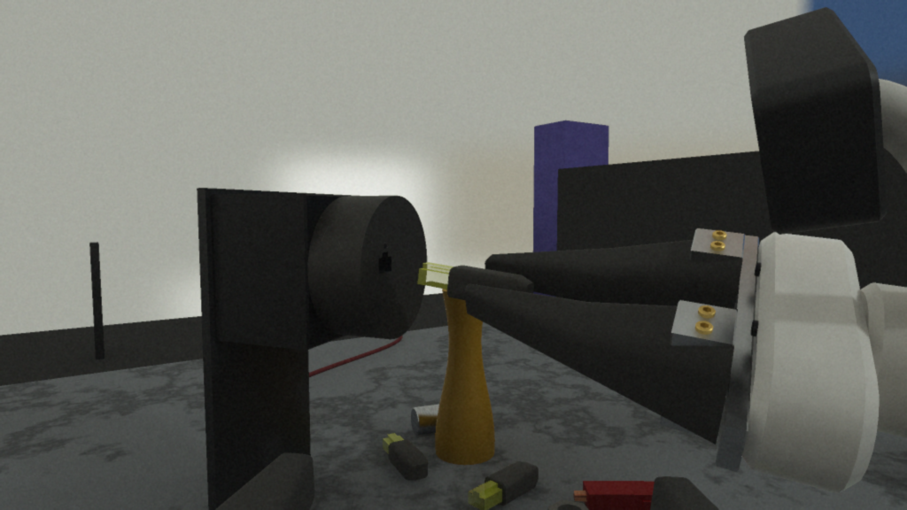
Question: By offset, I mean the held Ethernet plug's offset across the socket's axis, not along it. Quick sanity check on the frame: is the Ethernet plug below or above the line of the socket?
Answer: Below

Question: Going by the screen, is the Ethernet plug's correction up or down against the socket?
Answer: The correction is up on the screen.

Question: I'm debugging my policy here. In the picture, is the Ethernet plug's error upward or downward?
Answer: Downward

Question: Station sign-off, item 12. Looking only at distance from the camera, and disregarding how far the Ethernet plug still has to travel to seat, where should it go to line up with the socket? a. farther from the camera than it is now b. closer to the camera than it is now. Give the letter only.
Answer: b

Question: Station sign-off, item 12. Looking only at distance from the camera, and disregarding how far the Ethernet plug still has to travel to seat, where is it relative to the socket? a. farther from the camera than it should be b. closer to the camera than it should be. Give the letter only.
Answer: a

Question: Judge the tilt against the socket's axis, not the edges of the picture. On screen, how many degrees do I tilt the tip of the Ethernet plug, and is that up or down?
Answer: 7°, down

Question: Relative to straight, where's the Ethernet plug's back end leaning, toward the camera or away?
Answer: It's leaning toward the camera.
